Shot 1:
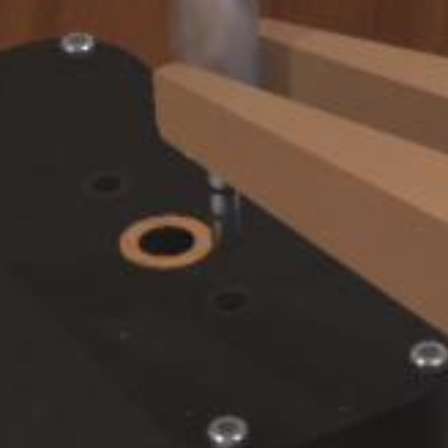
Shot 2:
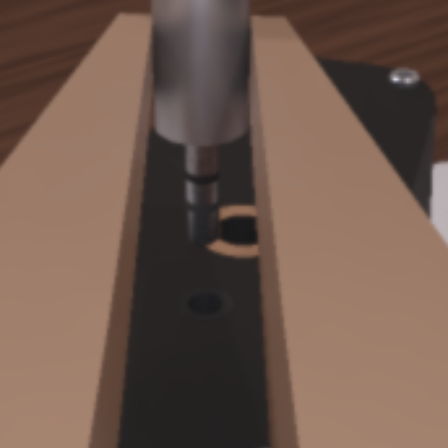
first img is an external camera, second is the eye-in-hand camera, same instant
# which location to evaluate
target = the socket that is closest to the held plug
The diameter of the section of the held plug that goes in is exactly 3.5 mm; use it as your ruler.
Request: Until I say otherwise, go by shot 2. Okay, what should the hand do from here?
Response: It's lined up and straight, so guide it straight in.
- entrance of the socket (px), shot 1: [230, 301]
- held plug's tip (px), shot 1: [226, 244]
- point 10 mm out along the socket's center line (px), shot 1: [226, 229]
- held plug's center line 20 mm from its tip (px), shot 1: [217, 93]
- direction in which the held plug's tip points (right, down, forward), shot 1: [0.02, 0.78, 0.63]
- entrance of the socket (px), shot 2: [205, 304]
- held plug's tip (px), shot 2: [203, 240]
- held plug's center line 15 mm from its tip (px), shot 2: [201, 114]
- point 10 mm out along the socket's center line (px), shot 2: [204, 223]
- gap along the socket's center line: 8.0 mm
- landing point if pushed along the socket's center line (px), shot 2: [204, 304]
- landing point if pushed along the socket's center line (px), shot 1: [229, 302]
